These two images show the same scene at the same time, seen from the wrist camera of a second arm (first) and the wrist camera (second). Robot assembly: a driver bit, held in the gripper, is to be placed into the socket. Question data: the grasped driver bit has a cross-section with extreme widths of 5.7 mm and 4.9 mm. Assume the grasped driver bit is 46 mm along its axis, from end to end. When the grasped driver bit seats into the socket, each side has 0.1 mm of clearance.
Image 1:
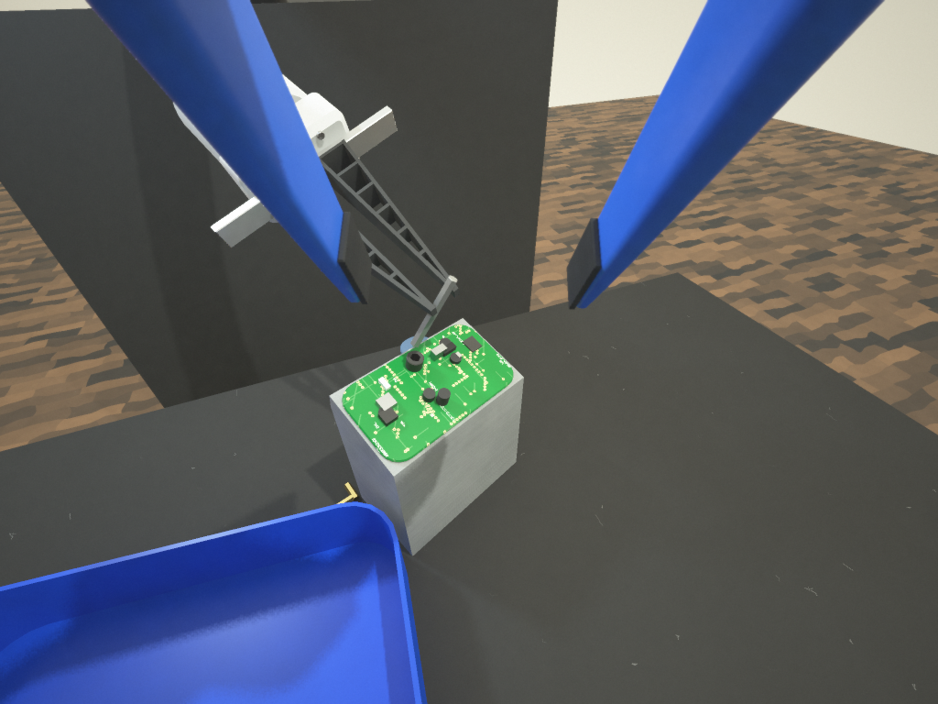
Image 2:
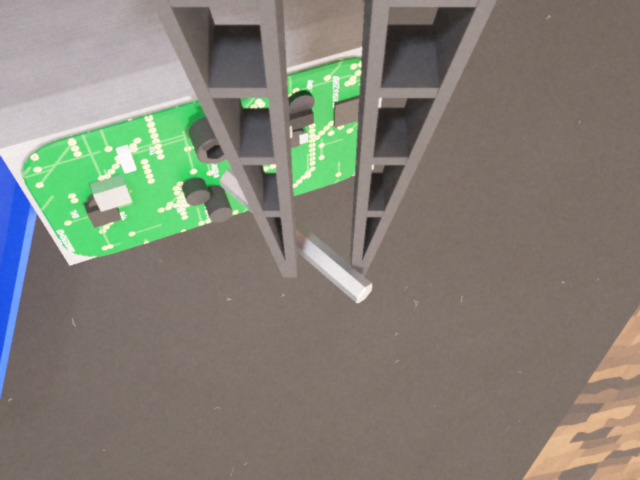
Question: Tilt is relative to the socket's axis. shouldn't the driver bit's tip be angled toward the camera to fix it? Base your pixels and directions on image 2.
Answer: no
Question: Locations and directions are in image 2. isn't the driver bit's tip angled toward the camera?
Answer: yes
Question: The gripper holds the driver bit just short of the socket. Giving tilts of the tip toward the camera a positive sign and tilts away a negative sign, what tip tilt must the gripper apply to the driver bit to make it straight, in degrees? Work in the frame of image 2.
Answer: -3°
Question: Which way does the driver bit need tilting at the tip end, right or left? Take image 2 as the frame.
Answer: Right
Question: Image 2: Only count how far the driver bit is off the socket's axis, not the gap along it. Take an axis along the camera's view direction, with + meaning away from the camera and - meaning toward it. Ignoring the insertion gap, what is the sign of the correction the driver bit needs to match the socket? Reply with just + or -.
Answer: +
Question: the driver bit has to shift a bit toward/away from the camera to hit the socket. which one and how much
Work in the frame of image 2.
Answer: away, 2.2 mm
